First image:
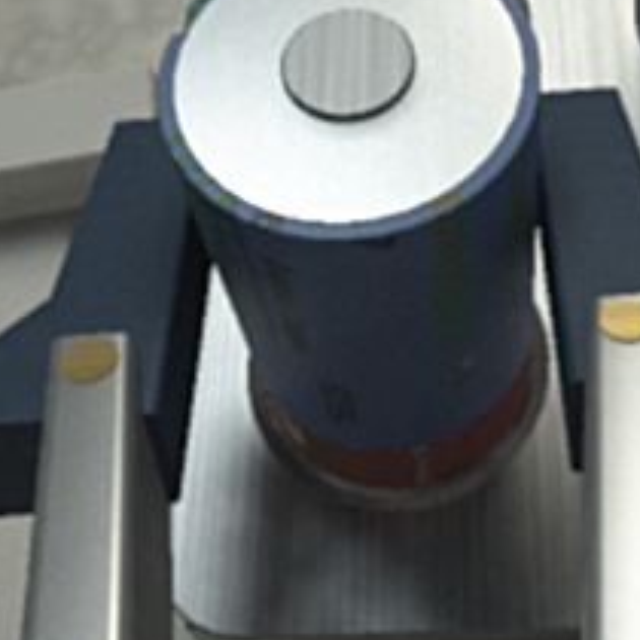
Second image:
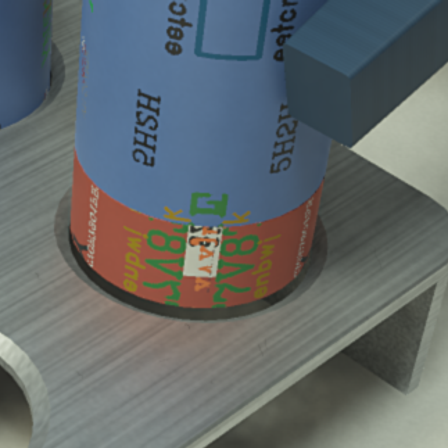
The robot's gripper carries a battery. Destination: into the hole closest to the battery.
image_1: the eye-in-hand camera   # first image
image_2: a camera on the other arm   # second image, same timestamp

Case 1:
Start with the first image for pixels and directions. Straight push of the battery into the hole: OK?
Yes. It's lined up and straight, so push it straight in.
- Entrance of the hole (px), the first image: x=398, y=360
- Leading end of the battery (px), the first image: x=399, y=359
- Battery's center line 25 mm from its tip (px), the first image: x=382, y=265
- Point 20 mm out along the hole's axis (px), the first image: x=386, y=287
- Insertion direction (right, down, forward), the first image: [0.02, 0.55, 0.83]
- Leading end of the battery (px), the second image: x=190, y=230
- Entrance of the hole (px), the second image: x=191, y=231
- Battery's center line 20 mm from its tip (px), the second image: x=206, y=106
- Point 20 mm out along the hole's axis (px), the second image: x=206, y=107
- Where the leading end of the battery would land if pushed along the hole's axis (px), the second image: x=190, y=231
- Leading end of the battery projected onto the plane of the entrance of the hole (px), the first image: x=399, y=360
